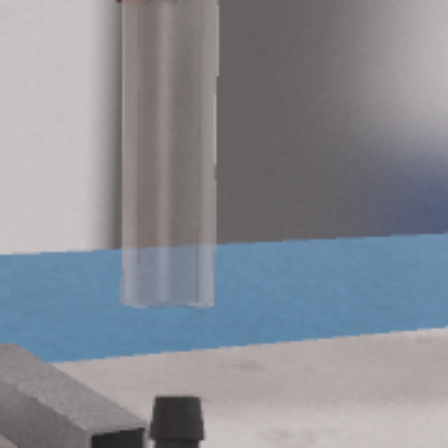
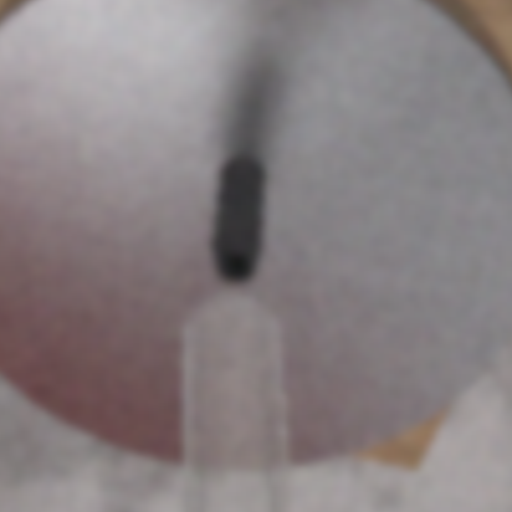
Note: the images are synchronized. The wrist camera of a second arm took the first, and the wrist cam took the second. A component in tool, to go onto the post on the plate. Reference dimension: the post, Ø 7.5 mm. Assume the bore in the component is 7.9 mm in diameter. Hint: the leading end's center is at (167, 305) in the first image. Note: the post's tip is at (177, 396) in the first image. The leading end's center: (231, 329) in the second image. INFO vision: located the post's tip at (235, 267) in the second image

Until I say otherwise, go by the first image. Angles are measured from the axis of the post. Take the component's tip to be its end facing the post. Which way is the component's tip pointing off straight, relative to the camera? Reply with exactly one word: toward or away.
away
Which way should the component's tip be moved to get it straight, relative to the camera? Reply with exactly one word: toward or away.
toward
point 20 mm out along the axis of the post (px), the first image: (180, 239)
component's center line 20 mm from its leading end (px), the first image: (169, 143)
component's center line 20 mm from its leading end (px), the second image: (235, 439)
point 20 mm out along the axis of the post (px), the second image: (228, 361)
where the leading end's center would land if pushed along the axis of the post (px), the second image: (235, 276)
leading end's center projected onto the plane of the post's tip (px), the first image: (165, 396)
